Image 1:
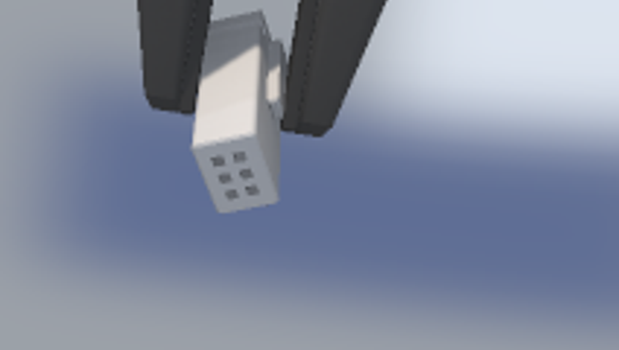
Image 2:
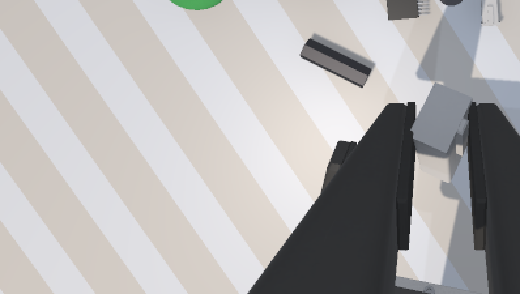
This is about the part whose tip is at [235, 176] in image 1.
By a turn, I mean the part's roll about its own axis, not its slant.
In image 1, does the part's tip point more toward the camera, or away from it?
toward
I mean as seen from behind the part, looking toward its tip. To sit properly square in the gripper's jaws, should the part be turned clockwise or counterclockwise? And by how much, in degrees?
counterclockwise, 25°
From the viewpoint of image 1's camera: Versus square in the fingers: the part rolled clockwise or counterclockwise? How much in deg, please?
counterclockwise, 25°
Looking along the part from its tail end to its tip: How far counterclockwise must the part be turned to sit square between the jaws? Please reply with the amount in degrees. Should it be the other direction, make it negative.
25
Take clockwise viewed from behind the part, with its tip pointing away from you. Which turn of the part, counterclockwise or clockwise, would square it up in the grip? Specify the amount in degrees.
counterclockwise, 25°
